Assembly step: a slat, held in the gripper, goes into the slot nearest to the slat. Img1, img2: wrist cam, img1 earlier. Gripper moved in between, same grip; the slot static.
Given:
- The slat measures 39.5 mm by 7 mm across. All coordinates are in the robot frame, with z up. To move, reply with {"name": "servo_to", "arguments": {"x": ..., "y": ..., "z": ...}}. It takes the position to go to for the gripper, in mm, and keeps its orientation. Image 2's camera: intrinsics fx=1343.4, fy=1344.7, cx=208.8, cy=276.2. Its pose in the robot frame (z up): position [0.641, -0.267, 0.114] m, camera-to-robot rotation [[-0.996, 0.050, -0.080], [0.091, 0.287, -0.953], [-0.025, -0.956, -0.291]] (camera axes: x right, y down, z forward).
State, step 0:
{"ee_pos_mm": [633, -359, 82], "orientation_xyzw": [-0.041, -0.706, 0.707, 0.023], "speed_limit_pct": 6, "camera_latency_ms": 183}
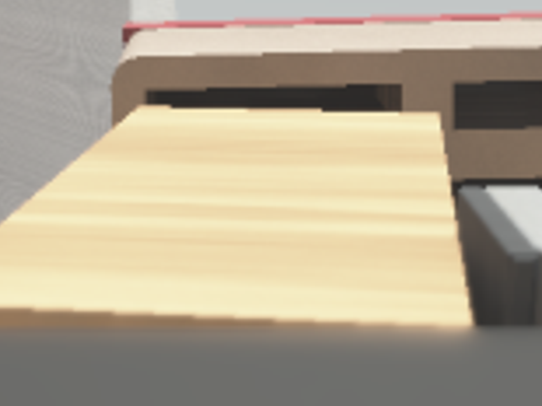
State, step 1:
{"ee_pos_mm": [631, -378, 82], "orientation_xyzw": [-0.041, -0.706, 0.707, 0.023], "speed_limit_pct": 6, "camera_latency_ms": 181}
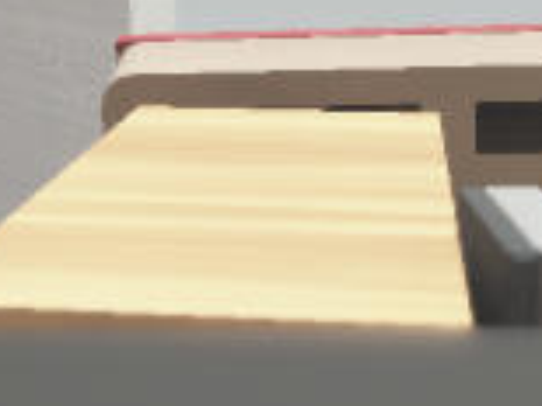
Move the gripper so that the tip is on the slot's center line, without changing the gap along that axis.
{"name": "servo_to", "arguments": {"x": 631, "y": -378, "z": 80}}
